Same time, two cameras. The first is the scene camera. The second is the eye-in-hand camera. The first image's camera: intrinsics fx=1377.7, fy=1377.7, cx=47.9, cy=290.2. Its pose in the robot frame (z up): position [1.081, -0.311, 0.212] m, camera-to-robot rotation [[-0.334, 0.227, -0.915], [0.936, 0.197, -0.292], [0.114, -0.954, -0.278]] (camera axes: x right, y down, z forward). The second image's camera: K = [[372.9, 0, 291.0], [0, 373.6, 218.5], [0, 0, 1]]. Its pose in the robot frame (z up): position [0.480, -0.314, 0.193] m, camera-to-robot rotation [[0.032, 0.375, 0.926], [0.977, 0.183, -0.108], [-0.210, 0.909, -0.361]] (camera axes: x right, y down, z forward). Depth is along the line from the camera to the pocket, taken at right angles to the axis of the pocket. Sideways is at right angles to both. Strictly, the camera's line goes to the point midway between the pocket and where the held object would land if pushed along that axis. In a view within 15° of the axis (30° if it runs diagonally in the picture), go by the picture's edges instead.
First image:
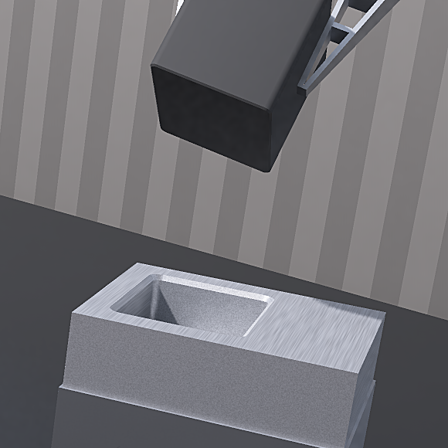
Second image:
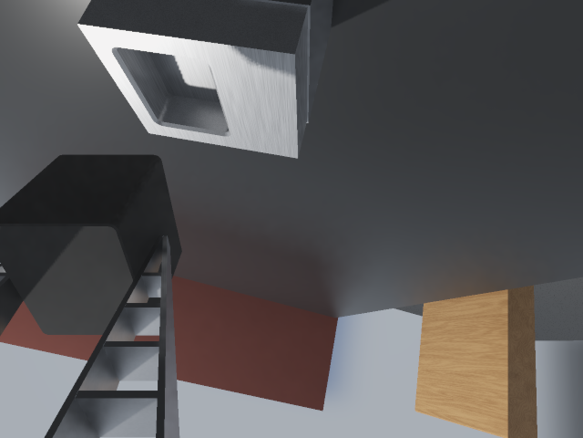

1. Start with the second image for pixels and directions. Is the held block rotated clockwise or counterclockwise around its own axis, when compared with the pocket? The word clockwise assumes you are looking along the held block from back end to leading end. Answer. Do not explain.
Counterclockwise

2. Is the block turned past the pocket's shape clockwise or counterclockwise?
counterclockwise

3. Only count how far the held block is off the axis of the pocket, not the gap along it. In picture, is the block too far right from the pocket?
No

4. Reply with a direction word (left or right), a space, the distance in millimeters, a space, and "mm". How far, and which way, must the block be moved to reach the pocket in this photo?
right 2.9 mm

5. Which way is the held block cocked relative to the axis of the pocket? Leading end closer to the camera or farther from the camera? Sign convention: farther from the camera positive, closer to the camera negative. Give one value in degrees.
34

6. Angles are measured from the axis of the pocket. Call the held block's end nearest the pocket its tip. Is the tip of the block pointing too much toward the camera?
No

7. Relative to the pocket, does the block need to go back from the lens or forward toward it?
Forward toward the lens, 1.9 mm.

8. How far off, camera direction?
1.9 mm too far from the camera.
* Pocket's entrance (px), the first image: x=194, y=303
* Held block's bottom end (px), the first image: x=211, y=121
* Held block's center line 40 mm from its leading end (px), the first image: x=262, y=22
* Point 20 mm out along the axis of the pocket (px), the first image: x=203, y=247
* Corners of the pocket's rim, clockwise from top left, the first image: x=112, y=309, x=155, y=274, x=270, y=297, x=239, y=336
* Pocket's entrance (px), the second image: x=178, y=97
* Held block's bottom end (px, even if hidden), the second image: x=125, y=208
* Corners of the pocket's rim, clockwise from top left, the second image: x=113, y=49, x=205, y=62, x=228, y=135, x=157, y=123
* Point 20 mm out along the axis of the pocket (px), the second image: x=164, y=130
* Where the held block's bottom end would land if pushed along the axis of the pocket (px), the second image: x=171, y=96
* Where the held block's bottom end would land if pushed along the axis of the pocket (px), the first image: x=185, y=301

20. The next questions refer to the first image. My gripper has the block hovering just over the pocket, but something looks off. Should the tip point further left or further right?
Further right.

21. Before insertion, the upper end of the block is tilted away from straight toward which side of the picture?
Right
